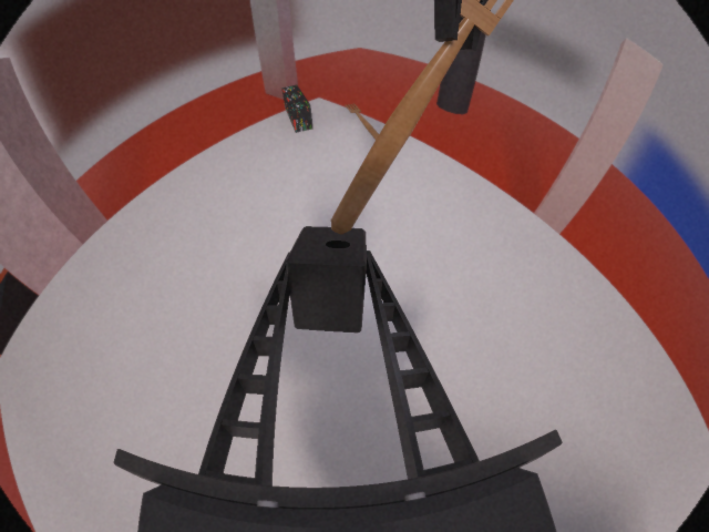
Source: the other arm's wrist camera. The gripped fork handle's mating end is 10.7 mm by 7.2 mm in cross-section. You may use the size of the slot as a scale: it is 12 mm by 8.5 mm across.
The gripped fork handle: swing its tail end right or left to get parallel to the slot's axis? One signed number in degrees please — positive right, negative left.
-25
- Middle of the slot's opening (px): [337, 244]
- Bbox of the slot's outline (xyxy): [325, 240, 350, 248]
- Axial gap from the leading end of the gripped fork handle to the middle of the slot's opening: 7 mm
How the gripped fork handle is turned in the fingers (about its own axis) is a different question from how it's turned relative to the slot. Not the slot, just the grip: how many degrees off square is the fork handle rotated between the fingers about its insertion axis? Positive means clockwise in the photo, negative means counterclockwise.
30°
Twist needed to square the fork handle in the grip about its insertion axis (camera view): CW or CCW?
CCW
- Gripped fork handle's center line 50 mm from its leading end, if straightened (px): [339, 122]
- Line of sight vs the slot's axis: 64 deg
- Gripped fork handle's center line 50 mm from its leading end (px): [392, 138]
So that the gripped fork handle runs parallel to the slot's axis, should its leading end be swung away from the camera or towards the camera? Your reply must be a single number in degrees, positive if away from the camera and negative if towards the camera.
-11
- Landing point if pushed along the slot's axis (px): [337, 244]
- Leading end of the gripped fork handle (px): [337, 230]
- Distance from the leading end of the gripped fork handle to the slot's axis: 0 mm
